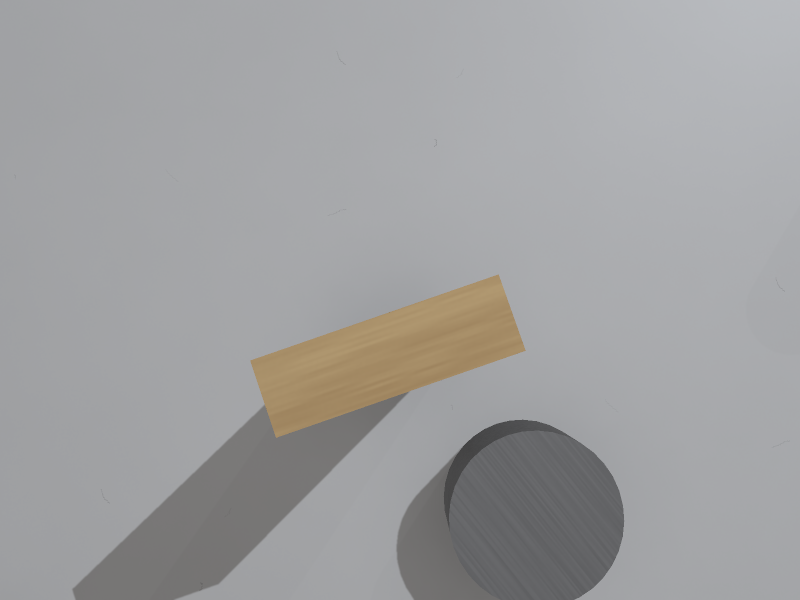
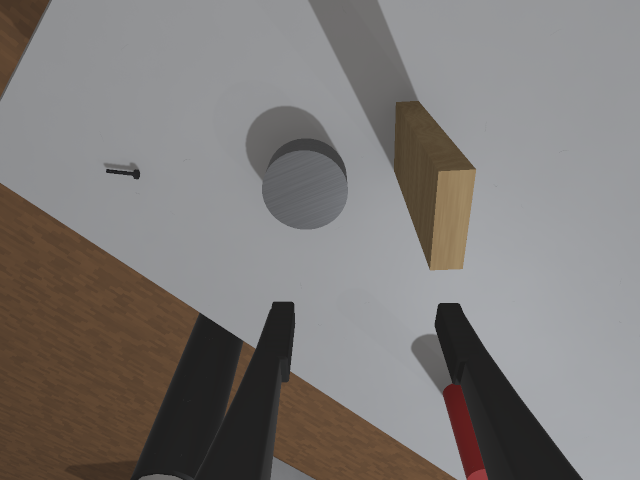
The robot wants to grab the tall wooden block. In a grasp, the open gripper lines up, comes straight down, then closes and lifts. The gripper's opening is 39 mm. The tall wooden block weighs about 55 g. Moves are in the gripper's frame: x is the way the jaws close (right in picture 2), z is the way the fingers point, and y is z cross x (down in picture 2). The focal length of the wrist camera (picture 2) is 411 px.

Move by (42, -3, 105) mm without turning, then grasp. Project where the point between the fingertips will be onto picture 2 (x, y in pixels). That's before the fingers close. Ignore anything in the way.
(436, 169)

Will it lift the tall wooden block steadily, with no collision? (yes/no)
yes

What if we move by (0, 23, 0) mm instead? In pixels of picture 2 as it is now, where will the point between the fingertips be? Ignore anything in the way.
(361, 371)

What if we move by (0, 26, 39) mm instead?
(354, 298)
